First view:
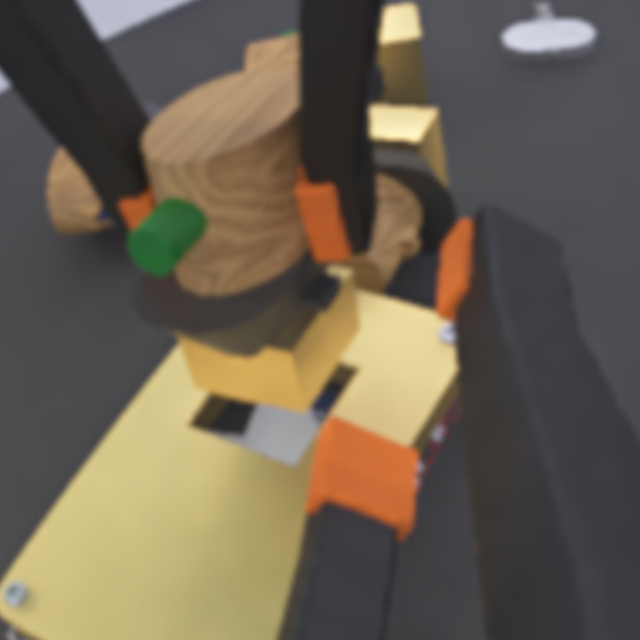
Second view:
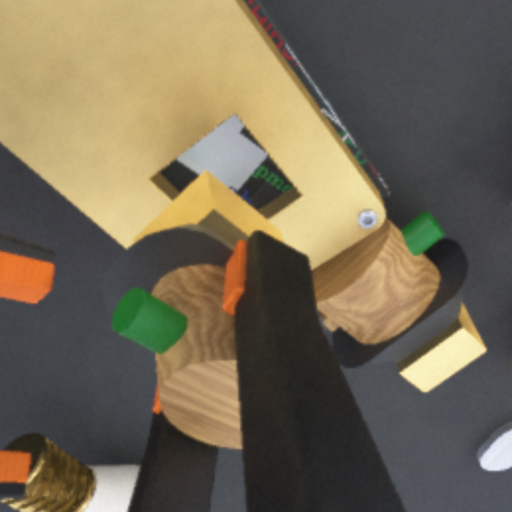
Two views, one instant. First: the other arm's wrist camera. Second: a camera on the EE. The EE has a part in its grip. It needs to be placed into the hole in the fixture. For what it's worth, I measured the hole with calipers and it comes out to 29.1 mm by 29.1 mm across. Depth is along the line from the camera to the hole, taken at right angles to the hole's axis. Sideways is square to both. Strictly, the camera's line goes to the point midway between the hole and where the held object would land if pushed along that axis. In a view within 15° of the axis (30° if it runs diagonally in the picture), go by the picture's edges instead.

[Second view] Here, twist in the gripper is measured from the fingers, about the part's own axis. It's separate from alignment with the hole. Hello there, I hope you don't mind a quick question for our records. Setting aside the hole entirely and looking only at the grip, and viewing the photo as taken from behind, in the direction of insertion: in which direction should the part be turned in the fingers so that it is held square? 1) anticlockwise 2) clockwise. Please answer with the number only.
1
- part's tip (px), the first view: [279, 360]
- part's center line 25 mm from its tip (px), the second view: [220, 298]
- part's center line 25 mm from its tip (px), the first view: [256, 263]
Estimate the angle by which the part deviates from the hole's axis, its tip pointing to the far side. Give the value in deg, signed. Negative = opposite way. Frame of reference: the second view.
-2
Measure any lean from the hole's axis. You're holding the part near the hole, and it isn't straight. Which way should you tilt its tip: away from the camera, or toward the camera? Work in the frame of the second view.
away
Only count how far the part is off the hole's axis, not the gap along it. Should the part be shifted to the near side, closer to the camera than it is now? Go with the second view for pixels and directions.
Yes
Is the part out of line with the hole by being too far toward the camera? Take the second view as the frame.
No
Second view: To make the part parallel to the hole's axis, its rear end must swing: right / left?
left
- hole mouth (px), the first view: [272, 395]
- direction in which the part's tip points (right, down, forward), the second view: [-0.22, -0.78, 0.59]
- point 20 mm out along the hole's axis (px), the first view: [253, 334]
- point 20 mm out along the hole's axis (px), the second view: [229, 232]
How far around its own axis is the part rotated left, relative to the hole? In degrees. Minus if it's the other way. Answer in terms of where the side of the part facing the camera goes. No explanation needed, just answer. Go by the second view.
+5
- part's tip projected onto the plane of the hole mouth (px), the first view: [292, 406]
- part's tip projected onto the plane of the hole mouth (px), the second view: [208, 198]
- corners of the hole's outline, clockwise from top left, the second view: [149, 180], [234, 115], [302, 197], [222, 251]
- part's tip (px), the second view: [208, 231]
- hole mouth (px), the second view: [228, 189]
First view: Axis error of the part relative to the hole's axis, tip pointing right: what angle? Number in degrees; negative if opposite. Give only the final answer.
-2
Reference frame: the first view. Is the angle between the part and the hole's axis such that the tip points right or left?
left
